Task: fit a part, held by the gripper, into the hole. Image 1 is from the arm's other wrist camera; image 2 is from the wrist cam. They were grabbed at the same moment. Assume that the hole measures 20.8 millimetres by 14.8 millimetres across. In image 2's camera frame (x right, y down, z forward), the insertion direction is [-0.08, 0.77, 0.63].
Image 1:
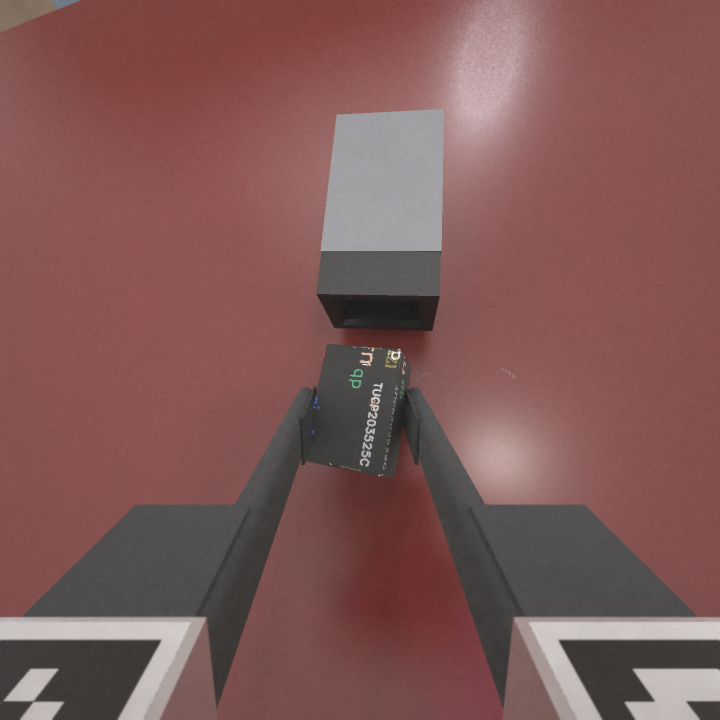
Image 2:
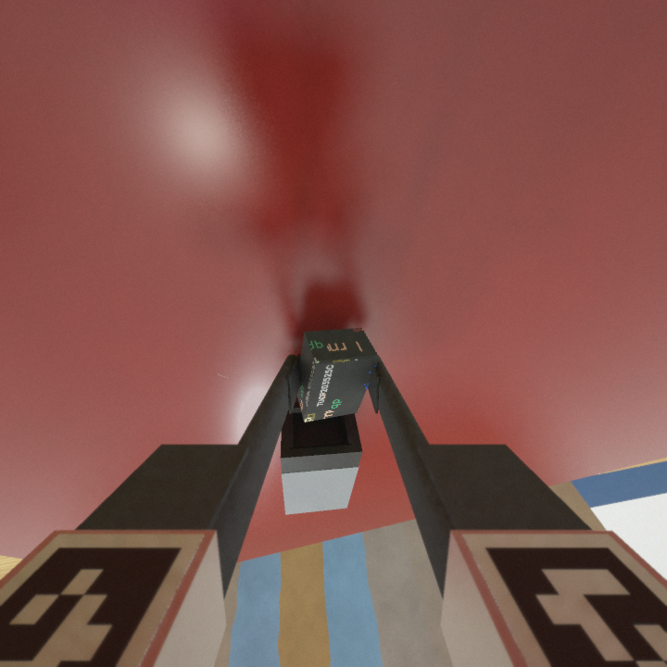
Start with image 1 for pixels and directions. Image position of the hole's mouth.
(379, 314)
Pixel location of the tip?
(370, 354)
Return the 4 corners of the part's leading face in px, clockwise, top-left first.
(330, 343), (399, 349), (409, 364), (346, 359)
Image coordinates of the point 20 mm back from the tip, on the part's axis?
(357, 427)
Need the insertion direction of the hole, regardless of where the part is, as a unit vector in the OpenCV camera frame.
[0.08, -0.96, 0.26]
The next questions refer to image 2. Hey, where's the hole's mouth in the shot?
(319, 425)
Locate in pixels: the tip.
(325, 402)
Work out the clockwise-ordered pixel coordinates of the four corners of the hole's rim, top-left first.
(292, 410), (343, 408), (348, 441), (293, 445)
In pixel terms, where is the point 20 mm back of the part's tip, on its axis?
(335, 365)
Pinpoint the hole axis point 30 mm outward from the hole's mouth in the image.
(323, 373)
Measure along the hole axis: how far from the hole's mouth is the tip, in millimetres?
10.5 mm
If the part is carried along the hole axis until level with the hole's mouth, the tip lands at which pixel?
(324, 418)
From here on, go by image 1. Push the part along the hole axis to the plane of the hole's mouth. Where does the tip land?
(373, 318)
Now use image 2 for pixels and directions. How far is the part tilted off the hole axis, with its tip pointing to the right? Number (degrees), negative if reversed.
-6.1
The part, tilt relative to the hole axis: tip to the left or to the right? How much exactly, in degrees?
6.1° left
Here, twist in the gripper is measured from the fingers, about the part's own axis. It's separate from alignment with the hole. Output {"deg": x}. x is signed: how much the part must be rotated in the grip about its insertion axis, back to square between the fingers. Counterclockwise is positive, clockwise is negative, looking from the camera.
{"deg": -18.0}
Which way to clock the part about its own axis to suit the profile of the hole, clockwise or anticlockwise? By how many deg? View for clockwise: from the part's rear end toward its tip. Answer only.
11.2° clockwise
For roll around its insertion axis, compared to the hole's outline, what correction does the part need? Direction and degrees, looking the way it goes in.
Clockwise 11.2°
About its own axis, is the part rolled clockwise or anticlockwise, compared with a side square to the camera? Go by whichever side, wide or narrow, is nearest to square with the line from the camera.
anticlockwise
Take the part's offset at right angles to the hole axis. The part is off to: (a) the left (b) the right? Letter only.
b
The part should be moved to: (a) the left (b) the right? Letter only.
a
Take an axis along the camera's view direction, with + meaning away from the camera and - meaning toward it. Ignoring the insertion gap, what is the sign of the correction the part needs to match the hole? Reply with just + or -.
-
